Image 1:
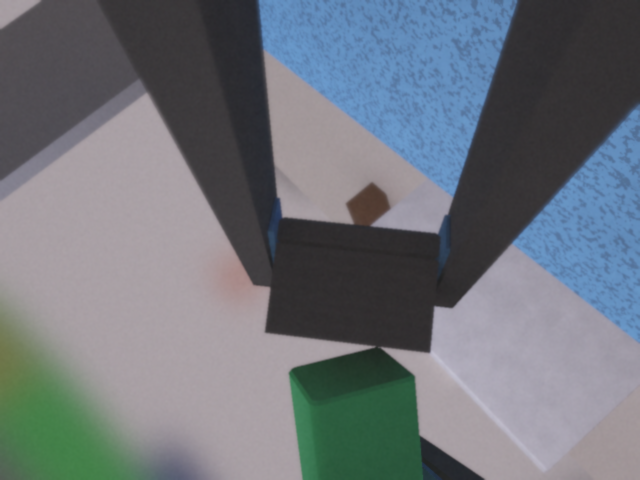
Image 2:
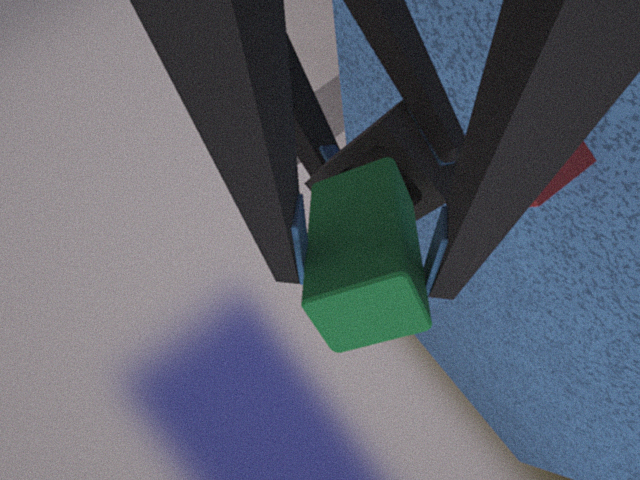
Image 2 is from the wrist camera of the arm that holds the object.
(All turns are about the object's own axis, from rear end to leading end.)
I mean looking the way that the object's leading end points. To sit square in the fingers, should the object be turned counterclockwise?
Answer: No
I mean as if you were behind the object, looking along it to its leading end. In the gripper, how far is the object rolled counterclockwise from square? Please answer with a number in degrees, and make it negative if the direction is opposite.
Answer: 25.5
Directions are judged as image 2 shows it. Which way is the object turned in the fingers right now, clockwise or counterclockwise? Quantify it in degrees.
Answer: Counterclockwise, 25.5 degrees
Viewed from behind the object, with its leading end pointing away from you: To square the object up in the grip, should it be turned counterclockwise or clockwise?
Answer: Clockwise
